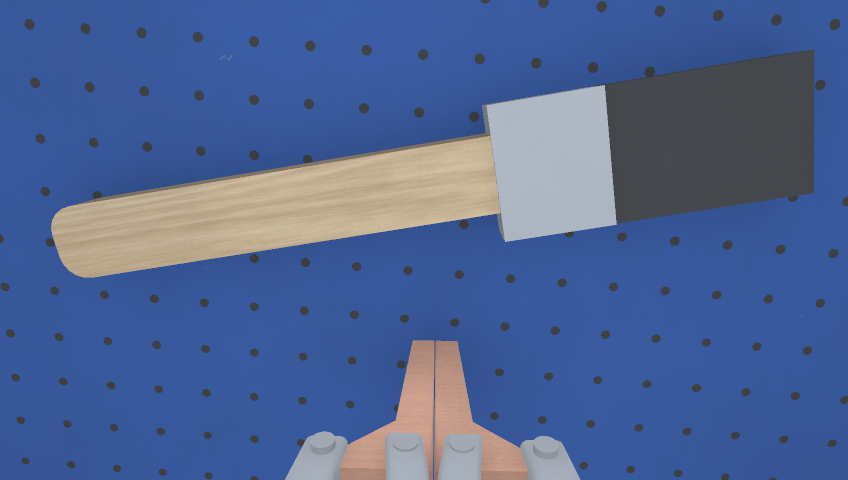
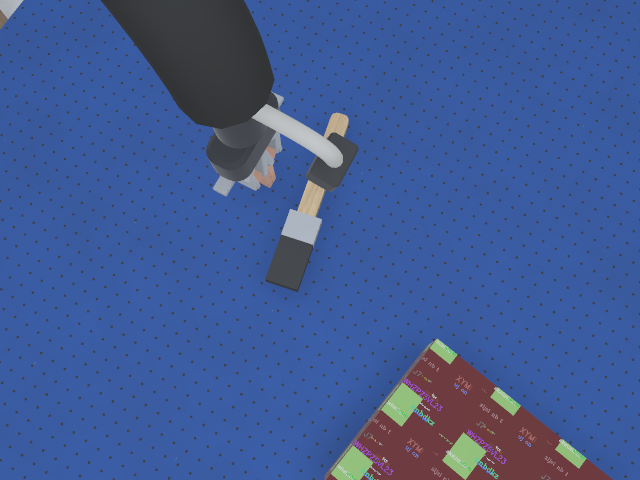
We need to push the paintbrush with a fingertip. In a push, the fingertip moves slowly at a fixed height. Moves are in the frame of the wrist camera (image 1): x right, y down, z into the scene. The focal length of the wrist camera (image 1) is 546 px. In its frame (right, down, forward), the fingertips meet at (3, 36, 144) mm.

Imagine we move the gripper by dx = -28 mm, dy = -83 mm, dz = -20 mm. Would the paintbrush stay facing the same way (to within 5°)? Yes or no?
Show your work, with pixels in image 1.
The push goes from (434, 377) to (312, 35).
In image 1, it goes mostly up.
The center of mass is at (465, 176).
The push's line passes left of the center of mass.
Pushing up, left of the center of mass, turns it clockwise.
Answer: No

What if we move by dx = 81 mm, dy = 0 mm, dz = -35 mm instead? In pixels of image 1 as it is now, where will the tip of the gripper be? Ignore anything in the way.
(843, 422)
